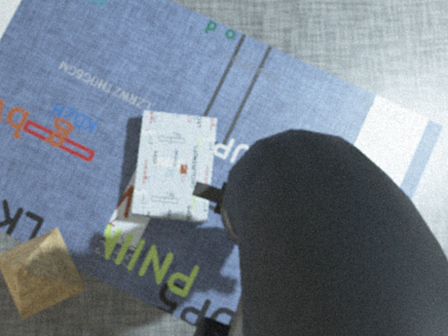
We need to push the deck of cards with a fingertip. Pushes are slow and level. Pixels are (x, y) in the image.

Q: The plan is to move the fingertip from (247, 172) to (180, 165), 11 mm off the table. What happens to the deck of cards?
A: It slides along with almost no turn.

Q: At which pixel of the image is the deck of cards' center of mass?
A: (174, 166)

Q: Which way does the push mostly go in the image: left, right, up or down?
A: left
